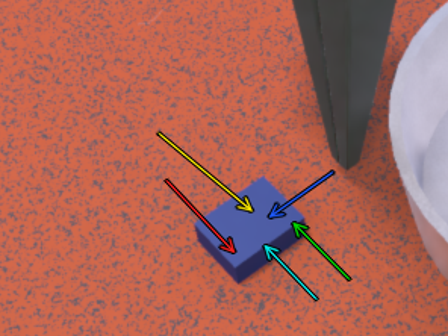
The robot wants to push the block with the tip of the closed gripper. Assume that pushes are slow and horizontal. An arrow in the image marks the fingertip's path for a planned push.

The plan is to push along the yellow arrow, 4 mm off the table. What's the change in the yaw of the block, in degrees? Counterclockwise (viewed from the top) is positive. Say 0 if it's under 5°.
-12
